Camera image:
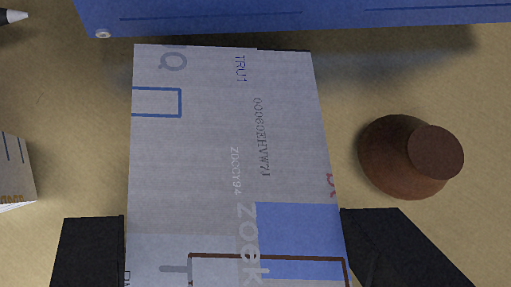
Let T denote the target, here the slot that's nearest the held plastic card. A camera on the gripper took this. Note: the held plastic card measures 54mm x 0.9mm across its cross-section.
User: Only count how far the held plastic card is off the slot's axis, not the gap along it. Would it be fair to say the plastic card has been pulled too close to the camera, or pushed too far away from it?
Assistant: pushed

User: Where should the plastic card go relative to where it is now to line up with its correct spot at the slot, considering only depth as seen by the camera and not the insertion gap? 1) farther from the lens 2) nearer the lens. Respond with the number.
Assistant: 2

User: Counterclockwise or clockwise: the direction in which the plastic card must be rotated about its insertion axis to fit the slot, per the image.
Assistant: counterclockwise

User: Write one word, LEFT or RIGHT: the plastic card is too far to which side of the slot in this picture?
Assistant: RIGHT

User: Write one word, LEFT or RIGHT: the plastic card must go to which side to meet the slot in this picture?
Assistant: LEFT

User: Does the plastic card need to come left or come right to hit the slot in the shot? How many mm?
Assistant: Left, 2.7 mm

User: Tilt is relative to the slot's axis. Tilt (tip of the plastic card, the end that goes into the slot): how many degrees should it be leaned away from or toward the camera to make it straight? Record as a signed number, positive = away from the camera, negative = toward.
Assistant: -9°
